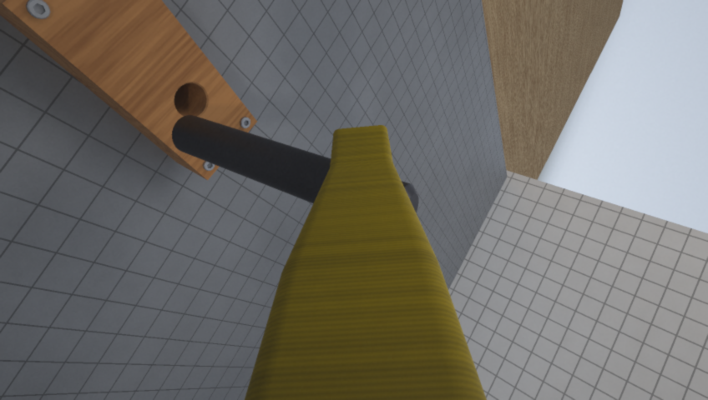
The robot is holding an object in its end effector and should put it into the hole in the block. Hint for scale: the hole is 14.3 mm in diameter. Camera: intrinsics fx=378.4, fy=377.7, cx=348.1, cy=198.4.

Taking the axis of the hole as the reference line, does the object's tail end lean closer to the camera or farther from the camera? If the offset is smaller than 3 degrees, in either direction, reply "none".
Farther
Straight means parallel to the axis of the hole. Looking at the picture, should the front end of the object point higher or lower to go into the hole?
higher
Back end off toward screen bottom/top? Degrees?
Toward screen top, 4°
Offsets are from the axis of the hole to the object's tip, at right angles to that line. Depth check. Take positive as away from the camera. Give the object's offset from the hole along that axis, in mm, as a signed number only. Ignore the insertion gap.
-9.4
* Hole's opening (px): (191, 100)
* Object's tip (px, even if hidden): (185, 132)
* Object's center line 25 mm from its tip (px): (232, 149)
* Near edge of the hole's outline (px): (176, 93)
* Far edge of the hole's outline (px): (205, 107)
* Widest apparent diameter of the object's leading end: 27 px
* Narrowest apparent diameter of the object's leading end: 24 px
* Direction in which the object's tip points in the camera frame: [-0.83, -0.30, 0.47]
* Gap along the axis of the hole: 19.7 mm
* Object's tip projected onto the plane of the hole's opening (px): (159, 120)
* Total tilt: 6 degrees
